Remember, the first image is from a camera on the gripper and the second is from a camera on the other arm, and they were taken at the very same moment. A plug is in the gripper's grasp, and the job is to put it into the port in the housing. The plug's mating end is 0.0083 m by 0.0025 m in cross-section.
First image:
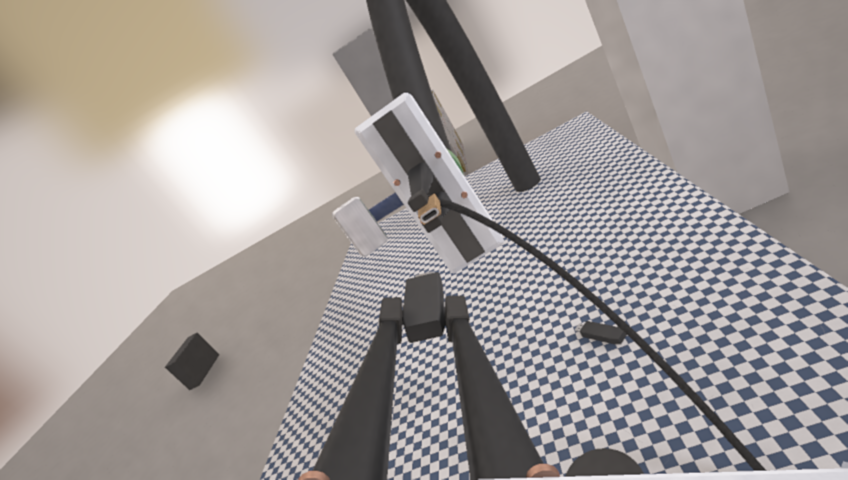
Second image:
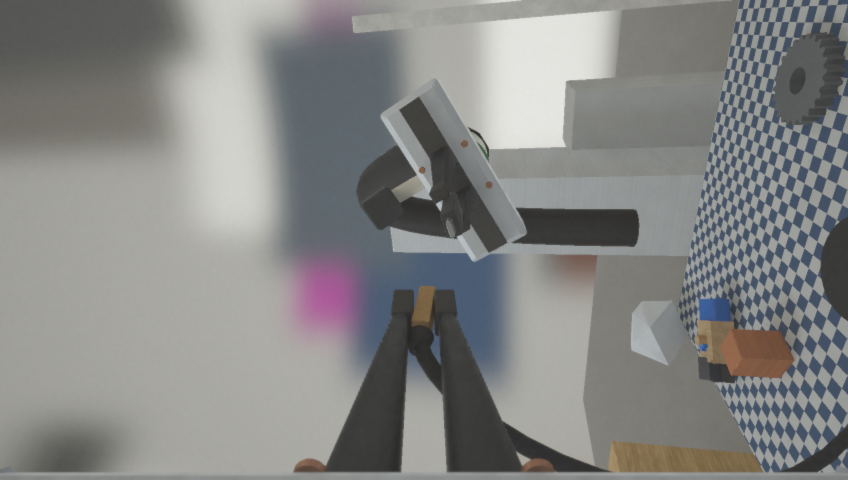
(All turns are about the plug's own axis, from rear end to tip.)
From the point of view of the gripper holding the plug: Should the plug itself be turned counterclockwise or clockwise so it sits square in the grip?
Clockwise
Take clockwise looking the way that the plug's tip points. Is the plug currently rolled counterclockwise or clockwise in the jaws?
Counterclockwise
